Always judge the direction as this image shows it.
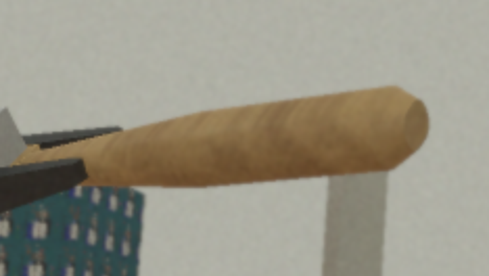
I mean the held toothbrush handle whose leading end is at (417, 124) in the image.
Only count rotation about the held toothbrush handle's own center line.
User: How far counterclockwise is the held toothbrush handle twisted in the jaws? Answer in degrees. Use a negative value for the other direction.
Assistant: 9
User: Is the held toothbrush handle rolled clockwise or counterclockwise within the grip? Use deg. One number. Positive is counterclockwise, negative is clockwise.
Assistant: 9
